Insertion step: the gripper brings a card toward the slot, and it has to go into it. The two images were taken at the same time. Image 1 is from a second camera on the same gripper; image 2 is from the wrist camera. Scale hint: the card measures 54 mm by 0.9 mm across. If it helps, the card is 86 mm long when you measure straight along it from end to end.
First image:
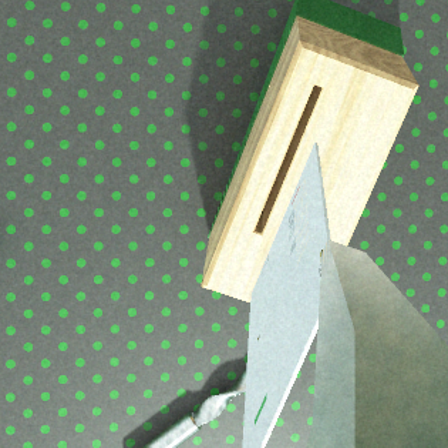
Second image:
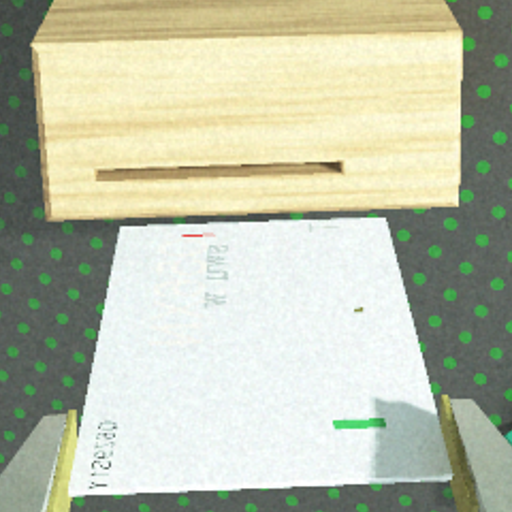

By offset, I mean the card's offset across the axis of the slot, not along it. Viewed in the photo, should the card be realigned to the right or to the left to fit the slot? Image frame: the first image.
Right

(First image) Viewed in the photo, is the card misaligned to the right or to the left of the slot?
Left

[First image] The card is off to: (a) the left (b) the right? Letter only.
a

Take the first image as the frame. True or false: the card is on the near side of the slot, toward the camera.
False
